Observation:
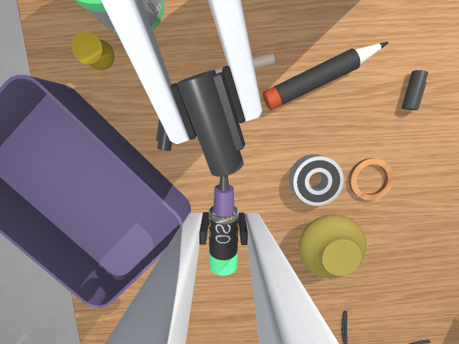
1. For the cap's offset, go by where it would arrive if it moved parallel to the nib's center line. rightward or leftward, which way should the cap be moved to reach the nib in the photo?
leftward
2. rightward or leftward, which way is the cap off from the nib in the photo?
rightward
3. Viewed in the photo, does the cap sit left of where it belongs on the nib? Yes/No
No
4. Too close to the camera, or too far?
Too close.
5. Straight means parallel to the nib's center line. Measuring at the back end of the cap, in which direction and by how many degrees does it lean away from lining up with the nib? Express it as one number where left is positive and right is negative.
+18°
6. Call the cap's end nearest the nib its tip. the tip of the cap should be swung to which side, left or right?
left
